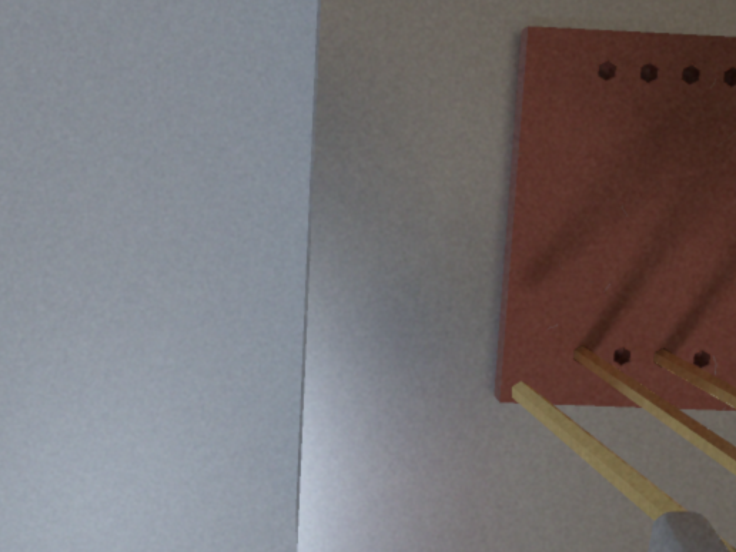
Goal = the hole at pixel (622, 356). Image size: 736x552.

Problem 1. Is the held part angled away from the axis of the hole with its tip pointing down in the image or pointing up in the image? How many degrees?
Up, 2°
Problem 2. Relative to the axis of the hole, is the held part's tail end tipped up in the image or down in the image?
Down
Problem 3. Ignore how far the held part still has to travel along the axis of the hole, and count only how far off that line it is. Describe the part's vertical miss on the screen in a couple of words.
Too far up
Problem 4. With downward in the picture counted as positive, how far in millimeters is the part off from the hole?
-1 mm
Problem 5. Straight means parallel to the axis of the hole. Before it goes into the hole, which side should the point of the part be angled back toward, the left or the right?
It should be angled back toward the right.
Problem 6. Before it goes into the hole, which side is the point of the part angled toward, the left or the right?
It's angled toward the left.
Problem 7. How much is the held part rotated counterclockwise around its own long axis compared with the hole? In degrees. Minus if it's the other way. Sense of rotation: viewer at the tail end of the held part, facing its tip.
3
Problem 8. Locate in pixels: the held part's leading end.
(520,391)
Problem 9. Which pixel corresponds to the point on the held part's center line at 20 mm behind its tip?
(564,427)
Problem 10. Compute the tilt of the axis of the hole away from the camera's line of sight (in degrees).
23°
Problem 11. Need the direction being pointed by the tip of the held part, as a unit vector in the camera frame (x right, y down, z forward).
[-0.14, -0.18, 0.97]
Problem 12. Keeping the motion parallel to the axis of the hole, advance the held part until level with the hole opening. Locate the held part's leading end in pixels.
(481,351)
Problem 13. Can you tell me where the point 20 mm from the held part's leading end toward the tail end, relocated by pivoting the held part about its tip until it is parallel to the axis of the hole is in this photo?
(551,423)
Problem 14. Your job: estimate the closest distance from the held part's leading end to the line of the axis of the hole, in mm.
30 mm
